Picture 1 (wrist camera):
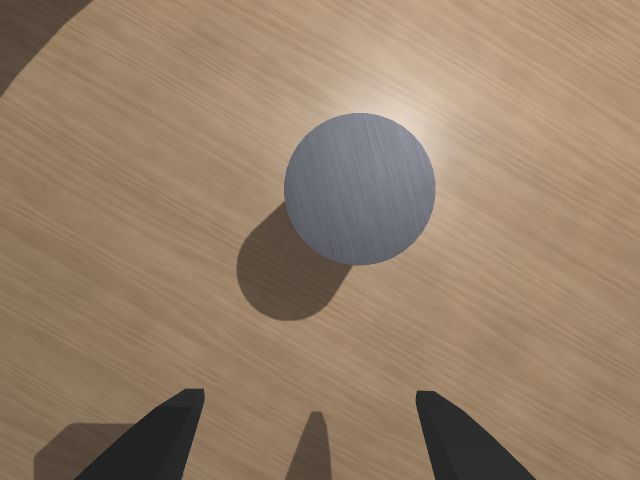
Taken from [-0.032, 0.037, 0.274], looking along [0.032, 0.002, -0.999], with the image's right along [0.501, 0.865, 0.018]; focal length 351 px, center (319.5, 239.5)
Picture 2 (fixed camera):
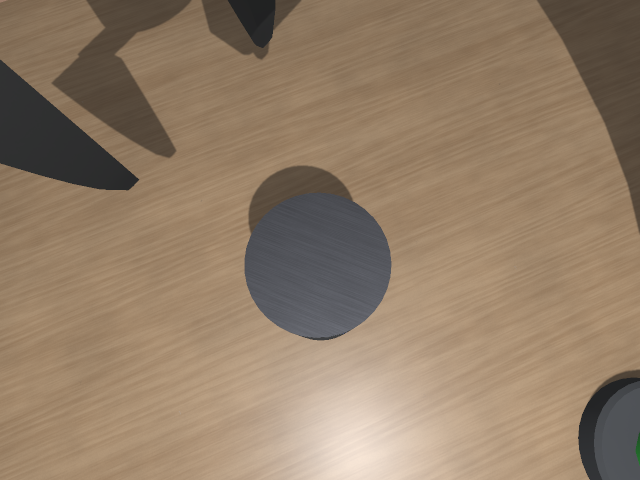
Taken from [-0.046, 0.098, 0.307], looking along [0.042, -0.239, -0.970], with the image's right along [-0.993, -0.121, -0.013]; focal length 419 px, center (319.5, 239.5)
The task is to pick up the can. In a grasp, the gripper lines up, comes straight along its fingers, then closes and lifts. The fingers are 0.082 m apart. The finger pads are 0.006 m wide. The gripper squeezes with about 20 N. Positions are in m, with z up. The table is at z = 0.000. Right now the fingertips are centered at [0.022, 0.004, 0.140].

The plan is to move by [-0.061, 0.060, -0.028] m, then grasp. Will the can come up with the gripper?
Yes

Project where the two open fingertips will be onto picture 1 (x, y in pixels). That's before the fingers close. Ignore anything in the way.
[269, 187] and [445, 191]

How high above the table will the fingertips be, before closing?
0.112 m

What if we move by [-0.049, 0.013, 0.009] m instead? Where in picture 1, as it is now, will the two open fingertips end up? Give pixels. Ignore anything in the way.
[158, 268] and [388, 272]

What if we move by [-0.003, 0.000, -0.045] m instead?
[228, 346] and [387, 348]

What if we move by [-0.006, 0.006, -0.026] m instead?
[227, 349] and [405, 351]
